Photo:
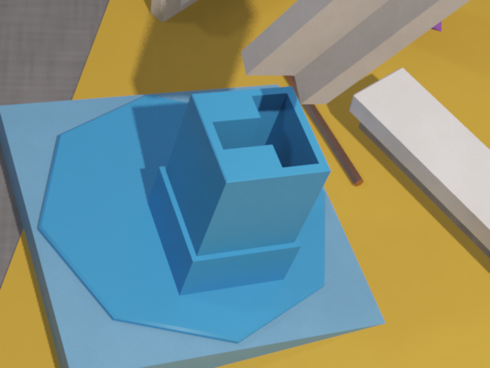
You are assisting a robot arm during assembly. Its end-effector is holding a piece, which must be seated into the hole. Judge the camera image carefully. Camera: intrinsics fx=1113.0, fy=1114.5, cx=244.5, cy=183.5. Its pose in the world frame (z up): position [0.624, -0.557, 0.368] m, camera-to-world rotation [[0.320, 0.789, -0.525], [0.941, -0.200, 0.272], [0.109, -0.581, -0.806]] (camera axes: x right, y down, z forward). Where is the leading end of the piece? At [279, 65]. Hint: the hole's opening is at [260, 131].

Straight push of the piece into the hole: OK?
Not yet. Tilt the piece's back end 17° to the left and 11° further from the camera, pivoting on its leading end. Shift the piece 2.7 mm to the right and 3.0 mm nearer to the camera. Then slide it straight in.
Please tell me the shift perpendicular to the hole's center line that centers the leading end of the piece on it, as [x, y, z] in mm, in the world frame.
[4.0, 0.4, -0.1]
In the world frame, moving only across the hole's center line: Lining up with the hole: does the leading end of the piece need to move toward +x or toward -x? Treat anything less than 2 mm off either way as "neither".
+x
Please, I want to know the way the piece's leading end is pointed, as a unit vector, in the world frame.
[-0.33, -0.28, -0.90]
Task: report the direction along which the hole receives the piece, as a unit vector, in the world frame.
[0.00, -0.16, -0.99]
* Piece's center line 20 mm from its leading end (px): [311, 38]
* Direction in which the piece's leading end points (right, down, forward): [-0.46, 0.32, 0.83]
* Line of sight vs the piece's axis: 39°
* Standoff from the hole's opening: 28.3 mm
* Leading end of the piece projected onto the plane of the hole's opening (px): [256, 122]
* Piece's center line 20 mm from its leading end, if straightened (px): [298, 20]
